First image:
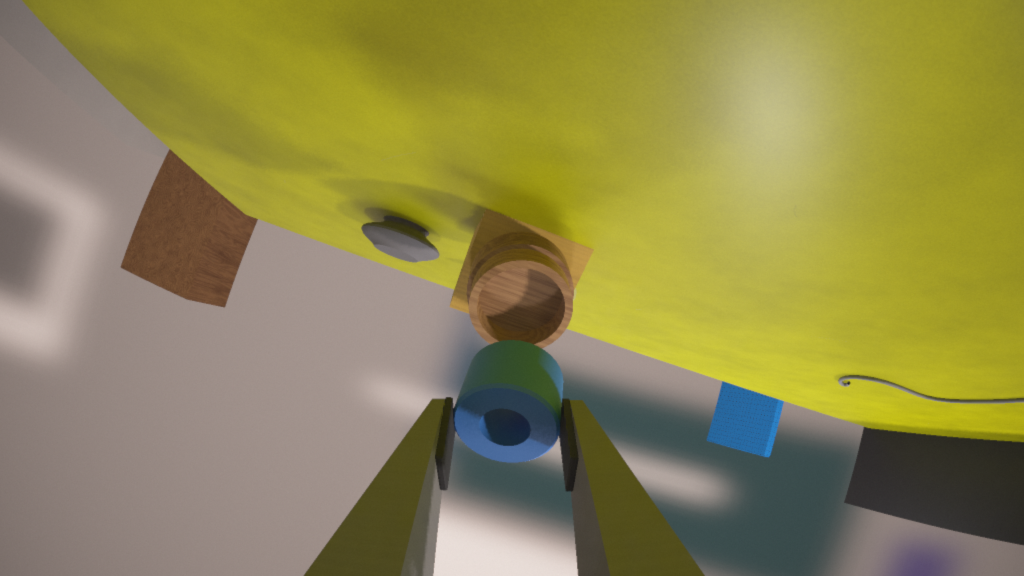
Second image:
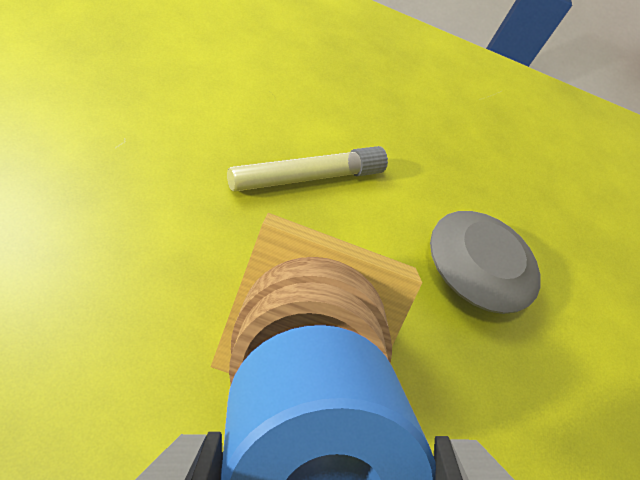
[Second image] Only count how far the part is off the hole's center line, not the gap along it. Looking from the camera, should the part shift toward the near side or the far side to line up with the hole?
Far side
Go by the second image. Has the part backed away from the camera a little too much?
No
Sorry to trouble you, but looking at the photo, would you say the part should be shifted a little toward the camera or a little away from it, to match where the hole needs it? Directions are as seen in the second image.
away
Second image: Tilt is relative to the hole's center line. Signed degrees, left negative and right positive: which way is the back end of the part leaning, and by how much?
+8°
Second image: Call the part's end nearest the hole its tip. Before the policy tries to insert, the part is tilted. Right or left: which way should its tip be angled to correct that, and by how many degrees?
Right, 8 degrees
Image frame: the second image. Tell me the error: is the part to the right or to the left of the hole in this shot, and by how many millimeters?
To the right, 1.7 millimeters
